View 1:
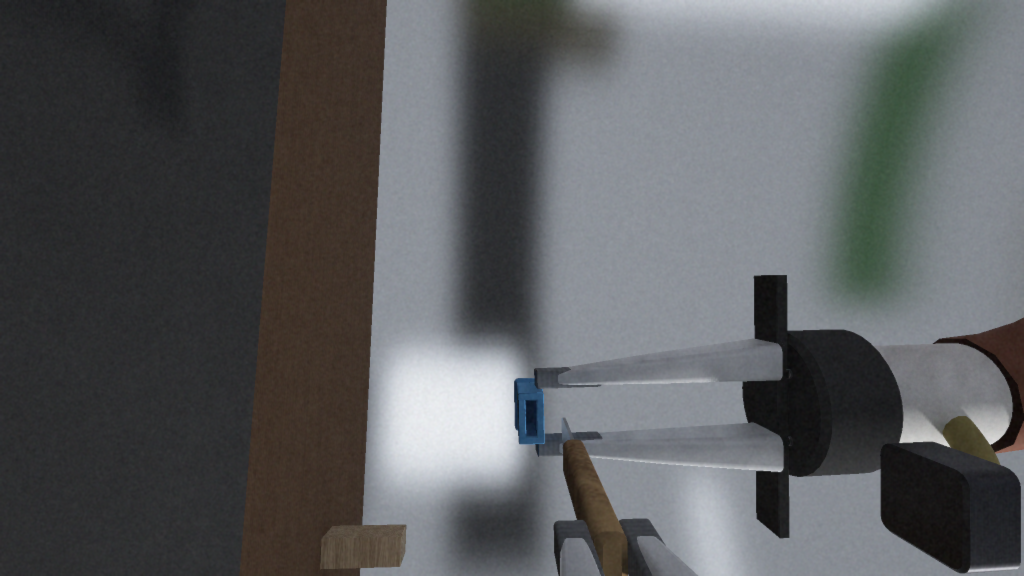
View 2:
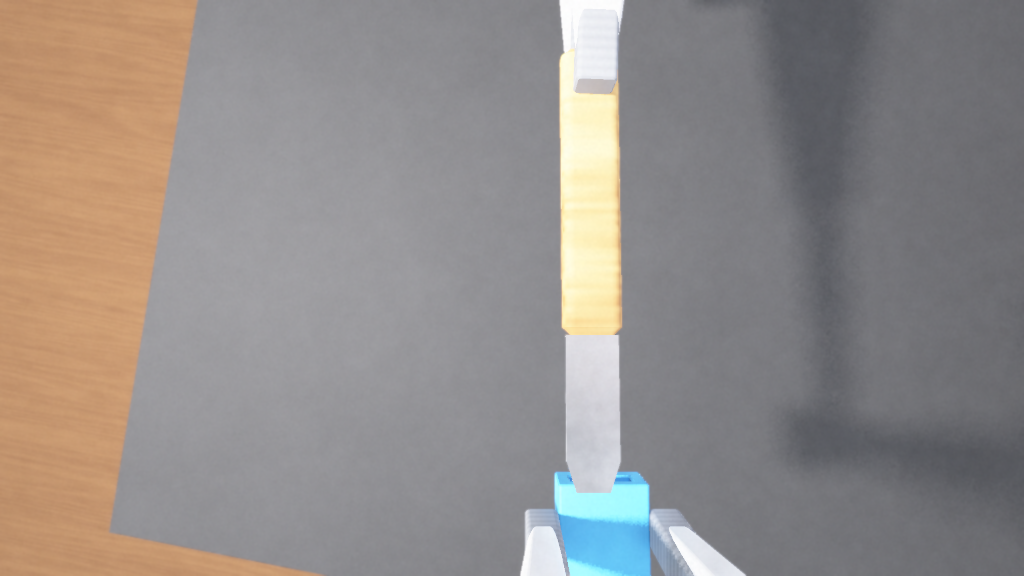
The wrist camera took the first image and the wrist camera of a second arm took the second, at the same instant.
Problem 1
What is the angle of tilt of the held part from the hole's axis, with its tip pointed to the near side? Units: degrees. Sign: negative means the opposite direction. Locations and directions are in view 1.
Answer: -0.1

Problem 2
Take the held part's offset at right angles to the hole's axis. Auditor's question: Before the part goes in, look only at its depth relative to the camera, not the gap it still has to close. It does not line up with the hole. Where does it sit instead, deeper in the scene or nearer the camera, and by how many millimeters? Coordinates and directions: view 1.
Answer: Deeper in the scene, 8 mm

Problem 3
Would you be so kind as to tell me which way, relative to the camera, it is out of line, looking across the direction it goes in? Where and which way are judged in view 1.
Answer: Away from the camera

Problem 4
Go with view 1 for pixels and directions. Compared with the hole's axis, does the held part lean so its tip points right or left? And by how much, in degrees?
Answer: right, 0.2°

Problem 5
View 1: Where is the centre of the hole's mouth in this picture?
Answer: (531, 418)

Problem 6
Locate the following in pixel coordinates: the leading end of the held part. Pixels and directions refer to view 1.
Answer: (562, 427)

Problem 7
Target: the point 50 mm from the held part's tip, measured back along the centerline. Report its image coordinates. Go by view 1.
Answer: (576, 465)

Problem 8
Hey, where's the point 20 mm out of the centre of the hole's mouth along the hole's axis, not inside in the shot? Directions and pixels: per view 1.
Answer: (533, 431)

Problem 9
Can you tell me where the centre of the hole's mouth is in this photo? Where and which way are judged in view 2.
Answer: (600, 478)

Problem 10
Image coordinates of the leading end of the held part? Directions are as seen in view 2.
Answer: (593, 492)

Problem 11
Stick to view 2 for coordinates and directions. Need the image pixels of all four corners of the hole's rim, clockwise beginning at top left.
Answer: (568, 475), (628, 475), (632, 480), (570, 480)

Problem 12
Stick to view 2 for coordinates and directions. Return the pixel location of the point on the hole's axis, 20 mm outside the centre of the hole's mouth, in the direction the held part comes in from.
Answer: (599, 407)

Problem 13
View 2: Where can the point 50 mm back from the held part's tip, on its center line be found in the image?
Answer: (591, 298)

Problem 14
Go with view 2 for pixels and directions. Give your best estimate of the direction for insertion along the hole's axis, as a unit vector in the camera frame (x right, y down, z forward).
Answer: [0.00, 1.00, -0.07]

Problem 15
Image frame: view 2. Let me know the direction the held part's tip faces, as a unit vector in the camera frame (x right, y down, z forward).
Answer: [0.00, 1.00, -0.07]

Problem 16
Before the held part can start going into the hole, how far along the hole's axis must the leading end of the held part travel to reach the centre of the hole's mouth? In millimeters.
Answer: 1 mm

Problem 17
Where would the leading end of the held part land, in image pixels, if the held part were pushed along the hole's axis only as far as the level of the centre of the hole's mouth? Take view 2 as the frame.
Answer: (593, 495)

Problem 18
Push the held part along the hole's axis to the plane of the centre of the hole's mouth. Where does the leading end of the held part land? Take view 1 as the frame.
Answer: (562, 426)
